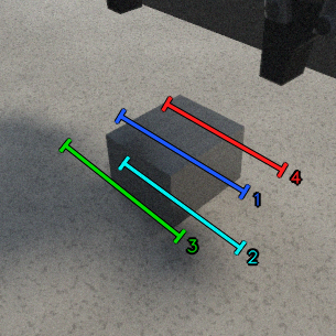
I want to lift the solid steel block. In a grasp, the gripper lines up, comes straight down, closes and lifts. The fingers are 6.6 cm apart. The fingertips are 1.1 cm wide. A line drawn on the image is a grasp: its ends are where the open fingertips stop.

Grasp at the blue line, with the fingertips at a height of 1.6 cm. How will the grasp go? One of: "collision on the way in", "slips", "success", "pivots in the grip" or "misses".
success
